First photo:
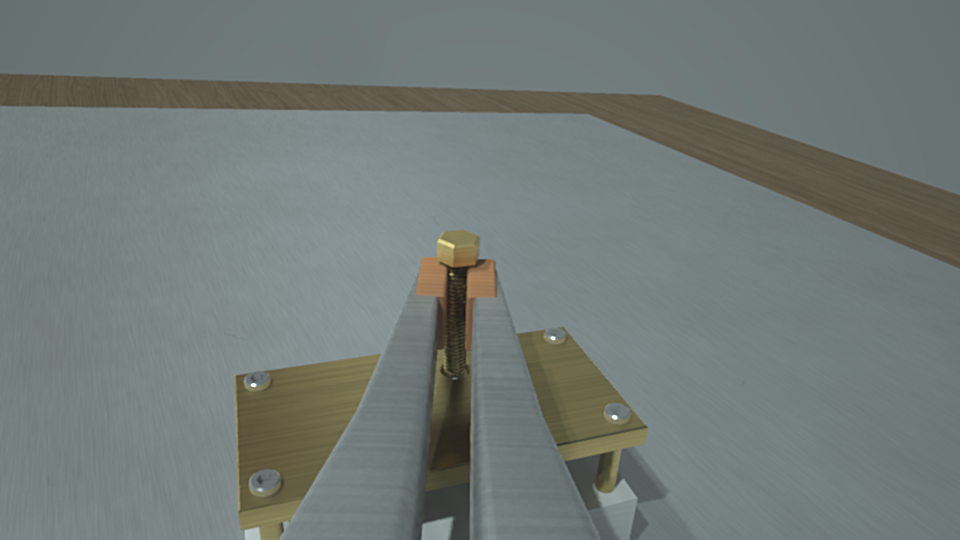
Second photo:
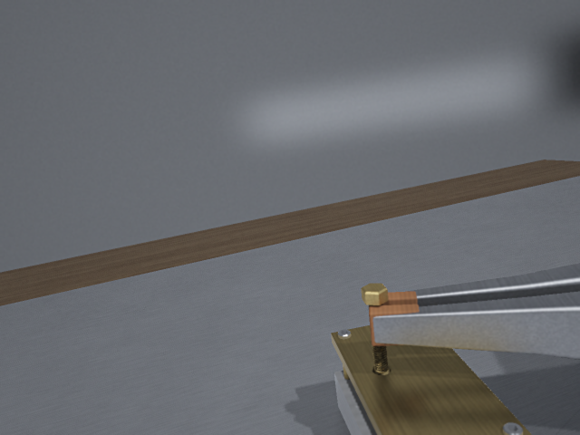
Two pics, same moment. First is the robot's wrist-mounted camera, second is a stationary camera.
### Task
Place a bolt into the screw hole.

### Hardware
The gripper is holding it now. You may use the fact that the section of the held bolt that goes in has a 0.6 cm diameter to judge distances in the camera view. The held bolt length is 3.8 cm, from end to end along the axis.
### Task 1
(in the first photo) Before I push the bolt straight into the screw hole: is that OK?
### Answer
Yes. It's lined up and straight, so push it straight in.
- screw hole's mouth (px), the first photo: (455, 369)
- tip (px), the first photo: (454, 368)
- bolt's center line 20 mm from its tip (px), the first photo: (456, 303)
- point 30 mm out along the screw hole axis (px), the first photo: (458, 268)
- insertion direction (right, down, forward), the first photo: [-0.04, 0.89, 0.45]
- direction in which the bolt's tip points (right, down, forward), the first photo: [-0.04, 0.89, 0.45]
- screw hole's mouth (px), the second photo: (381, 369)
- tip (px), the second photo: (381, 369)
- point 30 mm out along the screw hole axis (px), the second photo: (375, 305)
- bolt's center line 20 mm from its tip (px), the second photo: (377, 327)
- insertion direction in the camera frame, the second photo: [0.13, 0.95, 0.29]
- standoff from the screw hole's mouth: 0.2 mm
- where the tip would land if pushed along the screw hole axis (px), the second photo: (381, 369)
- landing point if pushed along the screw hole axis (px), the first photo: (454, 369)
